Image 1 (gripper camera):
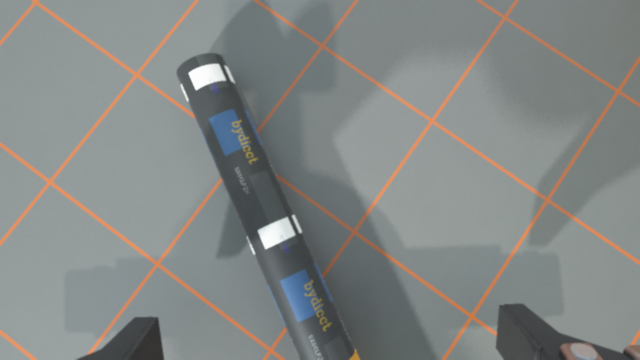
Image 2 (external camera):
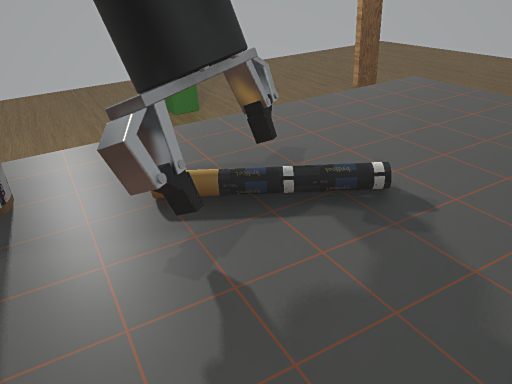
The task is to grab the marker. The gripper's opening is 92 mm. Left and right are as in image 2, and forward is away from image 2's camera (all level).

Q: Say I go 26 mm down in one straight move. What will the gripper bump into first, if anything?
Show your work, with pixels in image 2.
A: Path of the gripper's tip: [234, 169] to [238, 207]
Height above the table: 18 mm to -8 mm
After 16 mm, a finger hits the table at [180, 241].
Answer: The table
